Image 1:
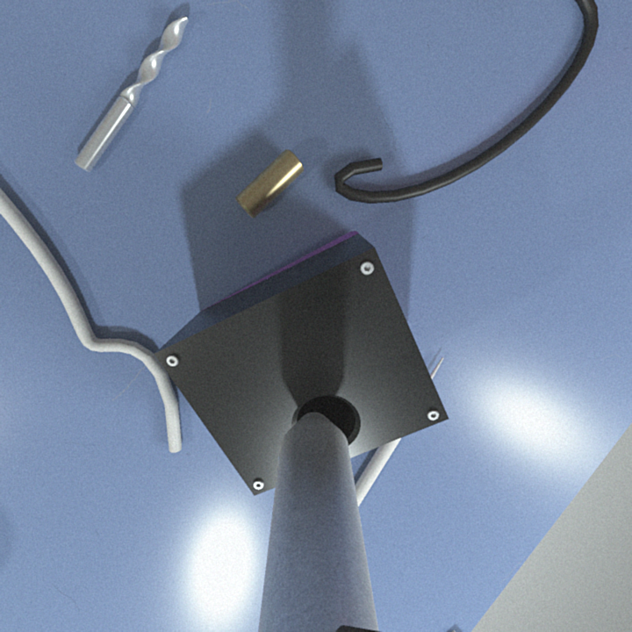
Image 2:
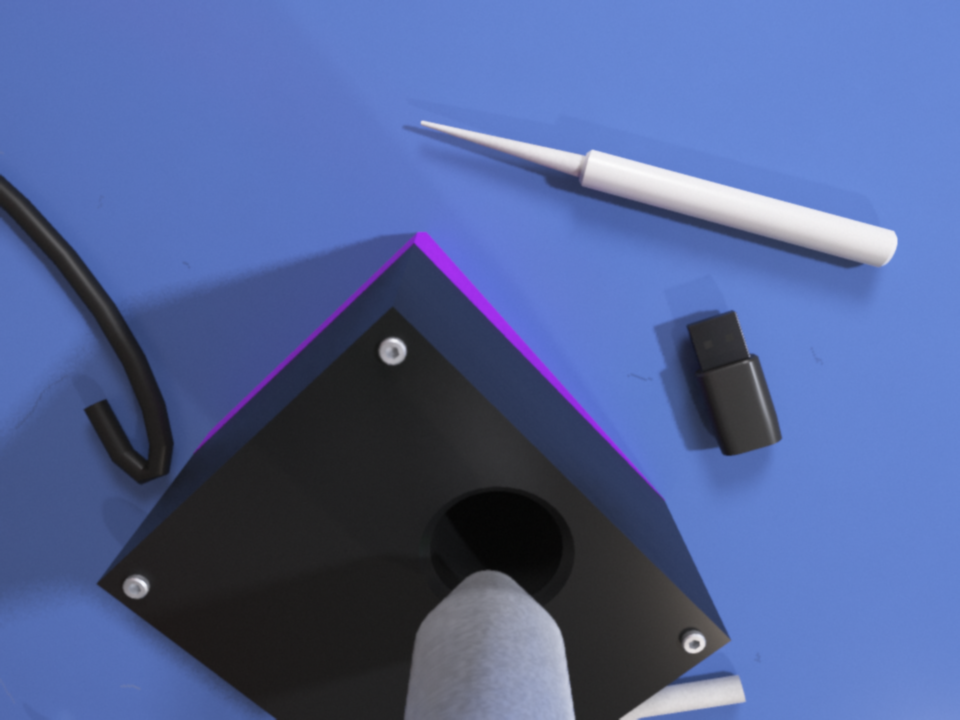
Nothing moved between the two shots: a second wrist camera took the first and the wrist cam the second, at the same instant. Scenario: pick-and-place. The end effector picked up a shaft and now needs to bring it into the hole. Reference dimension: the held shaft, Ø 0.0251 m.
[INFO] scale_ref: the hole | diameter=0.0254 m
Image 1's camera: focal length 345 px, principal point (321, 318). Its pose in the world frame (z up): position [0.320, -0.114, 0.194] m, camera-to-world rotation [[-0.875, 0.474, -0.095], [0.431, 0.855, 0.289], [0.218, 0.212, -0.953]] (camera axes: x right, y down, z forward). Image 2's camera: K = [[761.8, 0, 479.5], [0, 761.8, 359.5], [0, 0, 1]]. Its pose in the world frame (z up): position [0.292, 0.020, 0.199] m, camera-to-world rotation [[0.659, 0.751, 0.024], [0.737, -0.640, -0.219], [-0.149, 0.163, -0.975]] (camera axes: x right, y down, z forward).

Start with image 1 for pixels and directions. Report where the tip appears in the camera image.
(313, 425)

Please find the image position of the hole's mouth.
(326, 424)

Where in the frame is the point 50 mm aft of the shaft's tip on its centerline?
(316, 537)

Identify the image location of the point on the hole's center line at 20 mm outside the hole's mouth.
(327, 457)

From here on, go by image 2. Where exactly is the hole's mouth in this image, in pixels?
(496, 555)

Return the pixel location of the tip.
(488, 598)

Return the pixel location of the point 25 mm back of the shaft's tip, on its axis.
(489, 697)

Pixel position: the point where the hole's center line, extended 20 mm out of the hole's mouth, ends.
(501, 626)

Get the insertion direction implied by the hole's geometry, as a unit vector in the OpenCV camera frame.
[-0.01, -0.34, 0.94]

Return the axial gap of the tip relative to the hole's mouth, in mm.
5.0 mm

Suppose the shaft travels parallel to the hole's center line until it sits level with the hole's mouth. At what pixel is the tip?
(487, 582)

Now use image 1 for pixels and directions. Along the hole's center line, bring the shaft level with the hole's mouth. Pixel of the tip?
(313, 417)

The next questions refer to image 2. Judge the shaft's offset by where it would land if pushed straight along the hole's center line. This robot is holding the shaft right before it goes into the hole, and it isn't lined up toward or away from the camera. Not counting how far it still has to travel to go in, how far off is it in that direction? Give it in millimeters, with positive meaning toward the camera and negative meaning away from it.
-5.8 mm

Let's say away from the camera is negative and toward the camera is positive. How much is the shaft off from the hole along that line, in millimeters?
-5.8 mm

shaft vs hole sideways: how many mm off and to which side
2.0 mm, left

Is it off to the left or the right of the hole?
left
